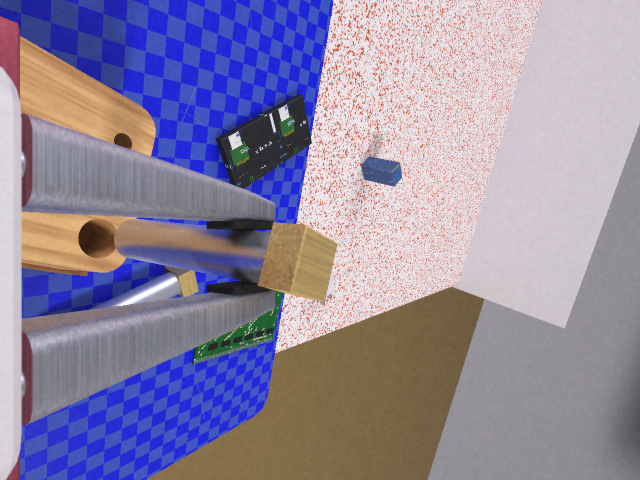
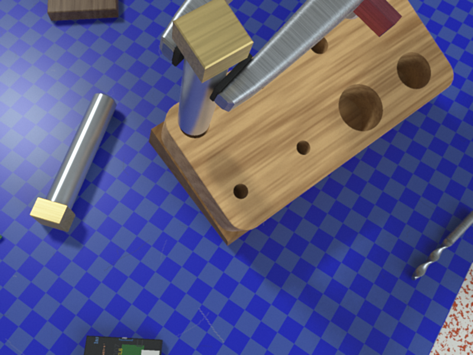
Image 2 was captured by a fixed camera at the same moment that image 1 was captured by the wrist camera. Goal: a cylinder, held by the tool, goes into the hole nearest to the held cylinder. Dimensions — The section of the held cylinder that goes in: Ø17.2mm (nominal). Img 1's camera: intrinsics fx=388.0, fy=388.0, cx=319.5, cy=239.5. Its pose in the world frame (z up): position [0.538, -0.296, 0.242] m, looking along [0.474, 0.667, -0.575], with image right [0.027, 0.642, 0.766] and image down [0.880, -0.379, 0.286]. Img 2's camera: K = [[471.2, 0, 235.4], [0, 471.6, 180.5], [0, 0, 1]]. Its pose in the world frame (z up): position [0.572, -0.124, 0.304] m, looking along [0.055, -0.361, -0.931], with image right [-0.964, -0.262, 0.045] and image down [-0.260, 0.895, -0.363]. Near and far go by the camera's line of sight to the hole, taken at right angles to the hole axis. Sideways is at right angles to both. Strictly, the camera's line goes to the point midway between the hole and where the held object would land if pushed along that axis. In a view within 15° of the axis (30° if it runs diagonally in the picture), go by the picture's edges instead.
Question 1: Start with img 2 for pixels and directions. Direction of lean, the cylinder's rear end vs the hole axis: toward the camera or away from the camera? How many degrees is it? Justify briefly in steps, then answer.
Tip at (193, 120)
50 mm back along its center line: (201, 84)
If it were straight, that would be at (209, 91)
The difference has a component of 2.3 px away from the camera
At about 2.22 px/mm, that's 2.3 / 2.22 = 1.0 mm
Its rear end leans asin(1.0 / 50) = 1° that way, so its tip points toward the camera
Answer: 1° away
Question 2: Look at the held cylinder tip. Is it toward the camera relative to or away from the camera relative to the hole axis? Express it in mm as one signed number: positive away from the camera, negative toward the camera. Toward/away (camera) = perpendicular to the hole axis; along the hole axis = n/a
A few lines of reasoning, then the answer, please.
Img 2: tip at (193, 120), hole at (194, 123)
Img 1: tip at (131, 238), hole at (99, 238)
Let g be the gap along the axis, d the offset away from img 2's camera, and s the offset to the right in img 2
s ≈ -1.0 mm
In img 2 it looks 0.9 mm out along the axis: 0.28 g + 0.96 d + 0.01 s = 0.9
In img 1 it looks 12.0 mm out along the axis: 0.46 g - 0.86 d - 0.21 s = 12.0
Solving: g = 17.7 mm, d = -4.2 mm
Answer: -4.2
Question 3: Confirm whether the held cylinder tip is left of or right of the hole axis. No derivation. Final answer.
Left
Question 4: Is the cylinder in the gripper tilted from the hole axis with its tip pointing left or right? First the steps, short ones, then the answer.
Tip at (193, 120)
50 mm back along its center line: (201, 84)
If it were straight, that would be at (209, 91)
The difference has a component of 10.0 px left
At about 2.37 px/mm, that's 10.0 / 2.37 = 4.2 mm
Its rear end leans asin(4.2 / 50) = 5° that way, so its tip points right
Answer: Right
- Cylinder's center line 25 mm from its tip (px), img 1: (167, 243)
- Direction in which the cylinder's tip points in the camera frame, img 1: [-0.84, -0.09, 0.54]
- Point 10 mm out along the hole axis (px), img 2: (196, 118)
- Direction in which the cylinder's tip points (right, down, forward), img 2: [-0.16, 0.18, 0.97]
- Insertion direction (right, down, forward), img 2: [-0.22, 0.12, 0.97]
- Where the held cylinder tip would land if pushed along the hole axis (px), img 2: (189, 128)
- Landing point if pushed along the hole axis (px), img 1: (108, 238)
